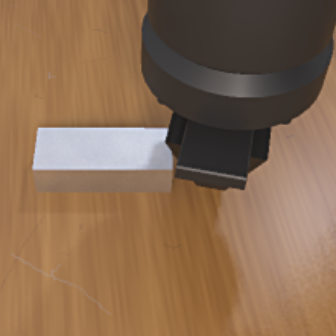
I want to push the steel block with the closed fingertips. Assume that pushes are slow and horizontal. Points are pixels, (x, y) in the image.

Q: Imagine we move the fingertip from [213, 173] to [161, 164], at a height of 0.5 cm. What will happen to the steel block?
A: It slides along with almost no turn.
